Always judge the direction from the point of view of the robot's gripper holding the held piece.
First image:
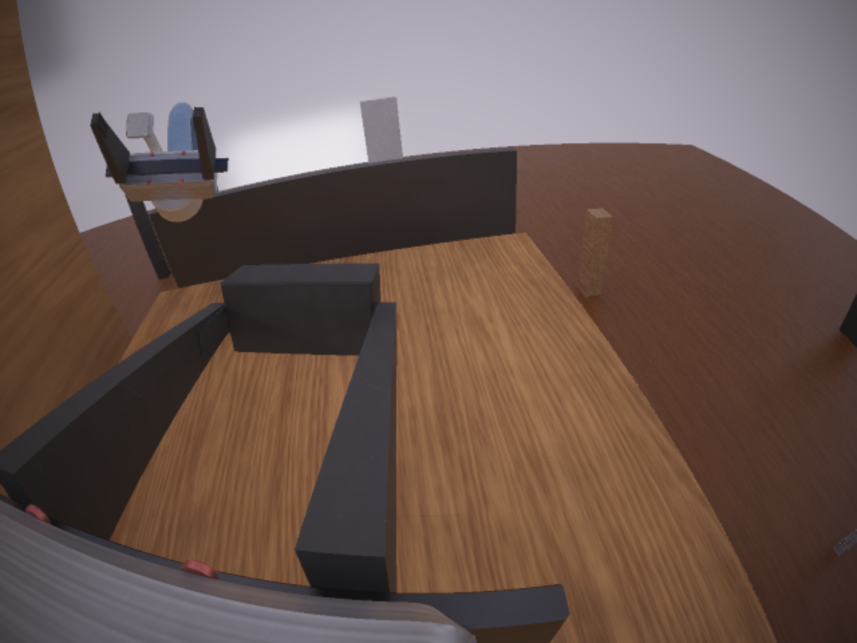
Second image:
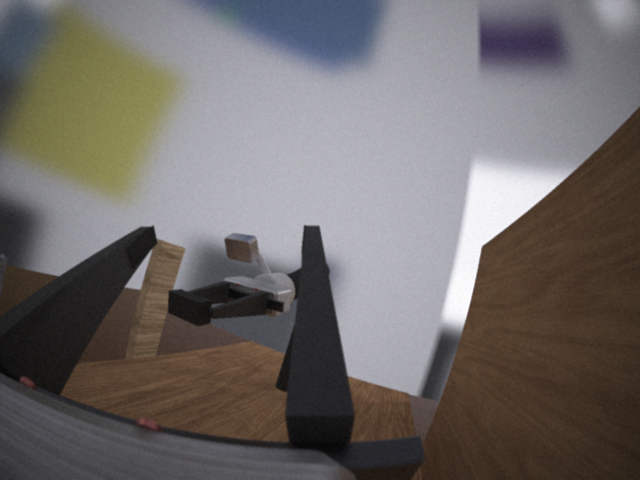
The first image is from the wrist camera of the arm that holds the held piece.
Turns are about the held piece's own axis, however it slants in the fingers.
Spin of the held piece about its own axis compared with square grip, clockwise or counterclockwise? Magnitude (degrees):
0°

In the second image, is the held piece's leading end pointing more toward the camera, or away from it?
toward
